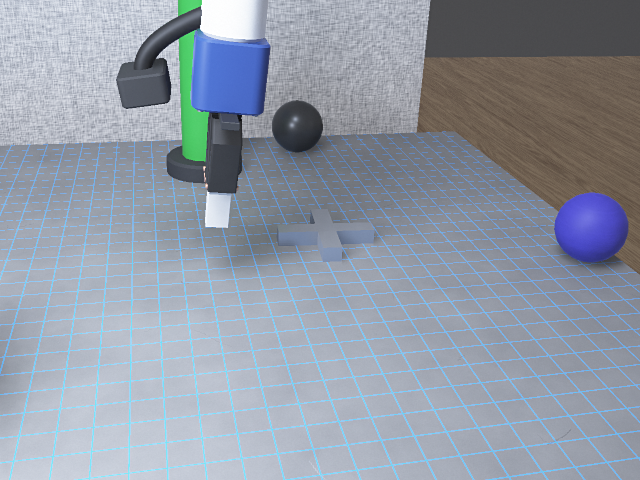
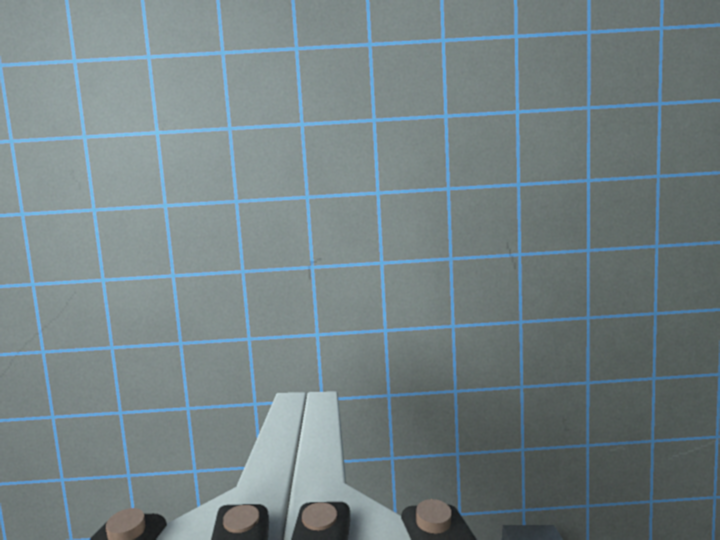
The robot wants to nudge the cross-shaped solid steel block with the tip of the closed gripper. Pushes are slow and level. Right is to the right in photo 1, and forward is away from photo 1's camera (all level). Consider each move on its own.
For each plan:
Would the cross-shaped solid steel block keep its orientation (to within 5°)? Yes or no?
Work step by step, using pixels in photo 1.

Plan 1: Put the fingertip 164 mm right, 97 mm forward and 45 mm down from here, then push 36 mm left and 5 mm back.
Center of mass: (325, 234)
Path: (395, 230) to (360, 231)
Looking along the push, its line passes 1 mm right of the center of mass.
That leaves almost no lever to turn it.
Answer: Yes

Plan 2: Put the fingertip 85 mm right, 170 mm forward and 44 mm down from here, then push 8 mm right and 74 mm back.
Center of mass: (325, 234)
Path: (316, 198) to (324, 227)
Looking along the push, its line passes 1 mm left of the center of mass.
That leaves almost no lever to turn it.
Answer: Yes

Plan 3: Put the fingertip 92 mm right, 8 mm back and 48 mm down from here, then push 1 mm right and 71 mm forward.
Center of mass: (325, 234)
Path: (324, 282) to (325, 245)
The line of the push goes through the center of mass.
That leaves almost no lever to turn it.
Answer: Yes

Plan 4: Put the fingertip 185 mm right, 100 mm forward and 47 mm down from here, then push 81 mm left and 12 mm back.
Center of mass: (325, 234)
Path: (415, 231) to (335, 233)
Looking along the push, its line passes 1 mm right of the center of mass.
That leaves almost no lever to turn it.
Answer: Yes

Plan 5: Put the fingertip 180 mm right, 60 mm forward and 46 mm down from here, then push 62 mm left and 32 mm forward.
Center of mass: (325, 234)
Path: (415, 248) to (348, 231)
Looking along the push, its line passes 16 mm right of the center of mass.
Pushing on the right turns it counterclockwise.
Answer: No

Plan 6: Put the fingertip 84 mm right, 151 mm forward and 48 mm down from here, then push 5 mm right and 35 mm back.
Center of mass: (325, 234)
Path: (315, 208) to (320, 222)
The line of the push goes through the center of mass.
That leaves almost no lever to turn it.
Answer: Yes

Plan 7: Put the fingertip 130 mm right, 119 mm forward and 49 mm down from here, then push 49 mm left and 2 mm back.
Center of mass: (325, 234)
Path: (360, 223) to (312, 222)
Looking along the push, its line passes 32 mm right of the center of mass.
Pushing on the right turns it counterclockwise.
Answer: No

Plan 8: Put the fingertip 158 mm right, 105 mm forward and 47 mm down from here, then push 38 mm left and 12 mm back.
Center of mass: (325, 234)
Path: (389, 228) to (351, 232)
The line of the push goes through the center of mass.
That leaves almost no lever to turn it.
Answer: Yes
